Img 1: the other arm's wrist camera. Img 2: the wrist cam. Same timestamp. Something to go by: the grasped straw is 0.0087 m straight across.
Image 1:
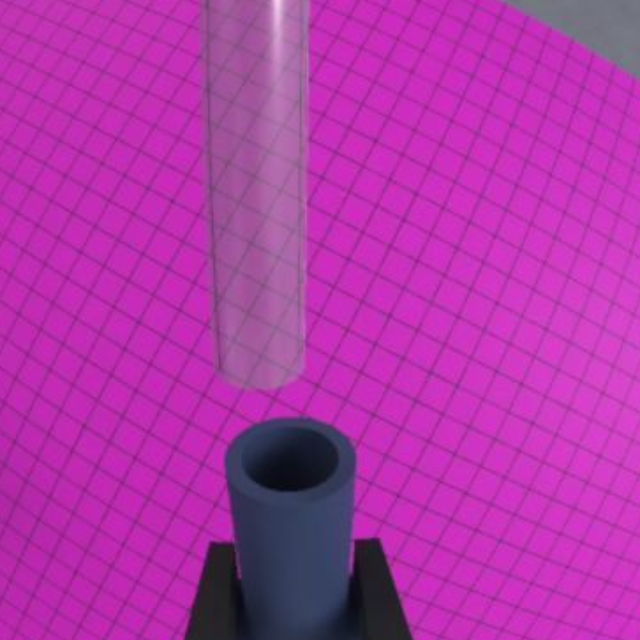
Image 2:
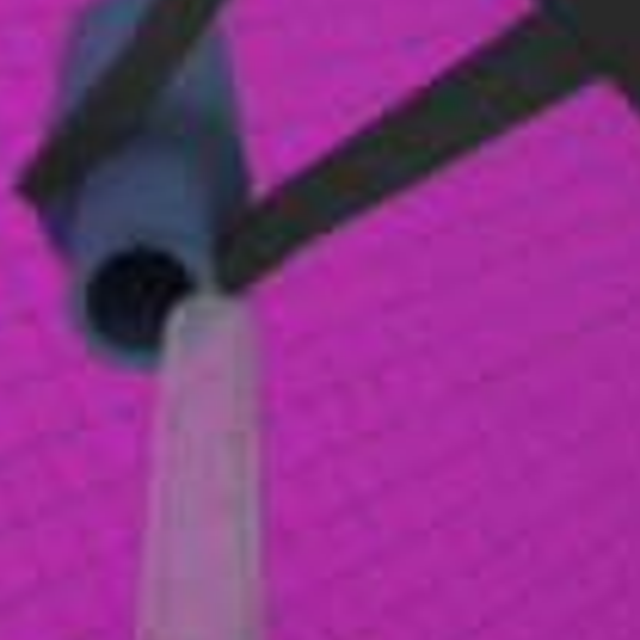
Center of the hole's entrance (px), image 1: (290, 457)
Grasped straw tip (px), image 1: (258, 364)
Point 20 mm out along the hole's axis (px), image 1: (285, 318)
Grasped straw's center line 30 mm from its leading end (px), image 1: (254, 37)
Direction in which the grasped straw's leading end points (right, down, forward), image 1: [-0.01, 0.94, 0.34]
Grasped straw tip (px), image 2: (209, 334)
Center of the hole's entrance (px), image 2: (141, 300)
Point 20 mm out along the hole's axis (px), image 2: (140, 368)
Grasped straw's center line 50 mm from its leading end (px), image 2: (201, 567)
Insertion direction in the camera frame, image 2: [-0.02, -0.21, 0.98]
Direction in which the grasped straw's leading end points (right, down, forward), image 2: [0.02, -0.21, 0.98]
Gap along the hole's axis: 18.9 mm
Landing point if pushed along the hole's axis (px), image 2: (204, 272)
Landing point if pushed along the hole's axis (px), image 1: (268, 498)
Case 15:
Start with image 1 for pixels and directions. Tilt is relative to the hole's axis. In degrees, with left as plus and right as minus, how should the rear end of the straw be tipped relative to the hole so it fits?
+1.7°
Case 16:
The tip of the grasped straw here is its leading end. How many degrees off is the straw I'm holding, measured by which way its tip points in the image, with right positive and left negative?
-1.7°
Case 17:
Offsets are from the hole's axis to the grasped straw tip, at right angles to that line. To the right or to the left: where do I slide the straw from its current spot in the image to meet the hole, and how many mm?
To the right, 2.9 mm
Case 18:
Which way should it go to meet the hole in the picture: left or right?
Right
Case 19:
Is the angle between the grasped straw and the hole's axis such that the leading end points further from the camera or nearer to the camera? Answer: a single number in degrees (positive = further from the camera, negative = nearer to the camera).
-1.4
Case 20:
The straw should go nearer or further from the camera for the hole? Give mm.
Further, 6.9 mm.
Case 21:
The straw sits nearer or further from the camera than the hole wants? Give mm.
Nearer, 6.9 mm.
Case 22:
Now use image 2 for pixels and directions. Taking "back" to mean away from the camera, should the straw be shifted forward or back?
back
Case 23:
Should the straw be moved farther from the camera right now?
Yes
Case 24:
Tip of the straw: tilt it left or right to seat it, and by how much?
Left by 2.2°
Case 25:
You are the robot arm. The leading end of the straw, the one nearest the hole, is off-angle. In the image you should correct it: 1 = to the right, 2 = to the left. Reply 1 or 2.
2
